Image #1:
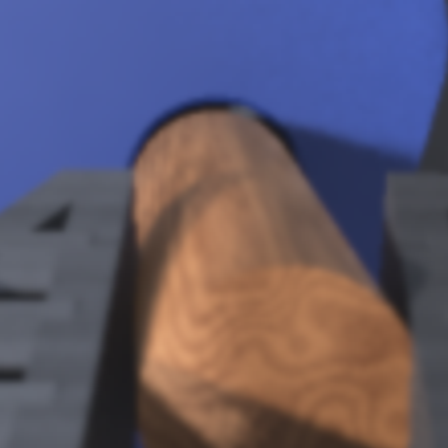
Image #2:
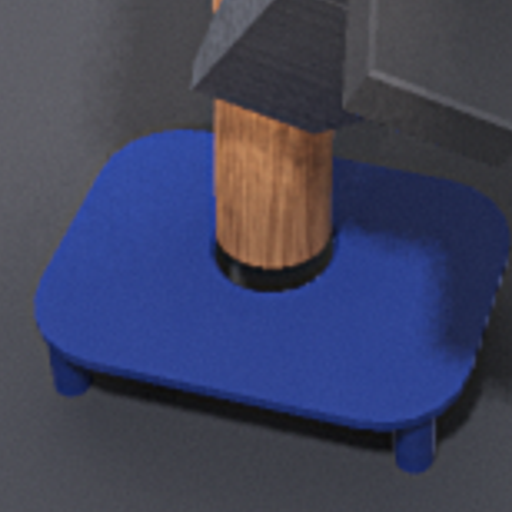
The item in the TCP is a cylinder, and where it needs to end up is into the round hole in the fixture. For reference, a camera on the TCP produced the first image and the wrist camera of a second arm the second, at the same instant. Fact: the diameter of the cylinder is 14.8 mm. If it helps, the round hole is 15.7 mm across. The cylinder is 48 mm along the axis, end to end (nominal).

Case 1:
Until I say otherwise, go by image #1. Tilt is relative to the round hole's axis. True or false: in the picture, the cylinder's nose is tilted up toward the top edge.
True
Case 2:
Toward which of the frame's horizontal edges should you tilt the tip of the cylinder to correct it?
Toward the bottom edge
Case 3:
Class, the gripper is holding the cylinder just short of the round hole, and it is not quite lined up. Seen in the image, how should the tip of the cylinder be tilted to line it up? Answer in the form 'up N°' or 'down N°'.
down 3°
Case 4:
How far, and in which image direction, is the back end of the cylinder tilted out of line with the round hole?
4° to the right
